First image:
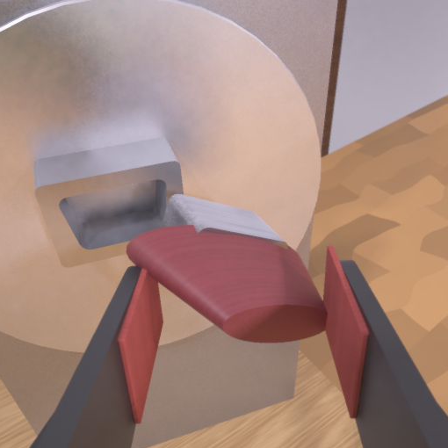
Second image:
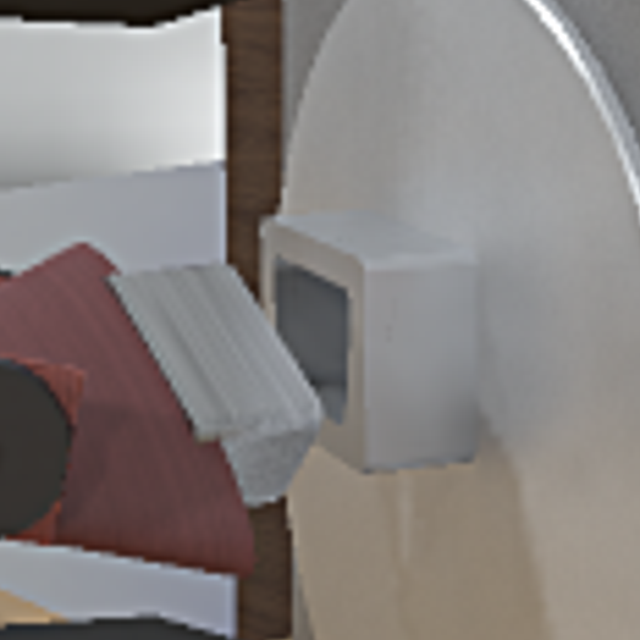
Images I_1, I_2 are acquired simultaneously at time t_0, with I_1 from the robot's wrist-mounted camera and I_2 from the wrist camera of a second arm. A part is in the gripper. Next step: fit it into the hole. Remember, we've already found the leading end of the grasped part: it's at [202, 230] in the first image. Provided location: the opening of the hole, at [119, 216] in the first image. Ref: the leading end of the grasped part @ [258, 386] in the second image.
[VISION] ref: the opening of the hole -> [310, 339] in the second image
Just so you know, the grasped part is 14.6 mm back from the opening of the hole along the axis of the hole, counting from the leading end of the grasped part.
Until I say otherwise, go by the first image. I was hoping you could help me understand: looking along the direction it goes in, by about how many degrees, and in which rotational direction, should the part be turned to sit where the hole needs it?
32° counterclockwise
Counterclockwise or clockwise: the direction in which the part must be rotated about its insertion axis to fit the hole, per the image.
counterclockwise
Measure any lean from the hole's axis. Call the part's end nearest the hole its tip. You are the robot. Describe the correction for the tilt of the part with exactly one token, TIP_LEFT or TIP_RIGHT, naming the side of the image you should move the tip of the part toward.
TIP_RIGHT
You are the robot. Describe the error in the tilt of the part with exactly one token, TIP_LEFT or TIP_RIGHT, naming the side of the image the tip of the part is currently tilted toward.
TIP_LEFT
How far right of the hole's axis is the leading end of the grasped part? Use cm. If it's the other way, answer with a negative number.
+2.00
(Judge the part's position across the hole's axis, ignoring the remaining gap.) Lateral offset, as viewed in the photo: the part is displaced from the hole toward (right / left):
Right
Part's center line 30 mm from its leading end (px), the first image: [261, 298]
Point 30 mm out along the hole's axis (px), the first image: [138, 286]
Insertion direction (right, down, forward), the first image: [-0.33, -0.62, 0.71]
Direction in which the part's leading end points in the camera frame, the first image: [-0.49, -0.56, 0.66]
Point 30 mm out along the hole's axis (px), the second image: [93, 360]
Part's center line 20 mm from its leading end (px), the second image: [111, 406]
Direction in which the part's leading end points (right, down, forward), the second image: [0.90, -0.11, 0.42]
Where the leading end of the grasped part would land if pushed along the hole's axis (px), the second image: [368, 374]
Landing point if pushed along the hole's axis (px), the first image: [188, 202]
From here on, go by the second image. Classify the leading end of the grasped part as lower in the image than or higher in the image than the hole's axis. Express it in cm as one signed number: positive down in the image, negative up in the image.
+0.52
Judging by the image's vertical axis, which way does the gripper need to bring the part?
Up
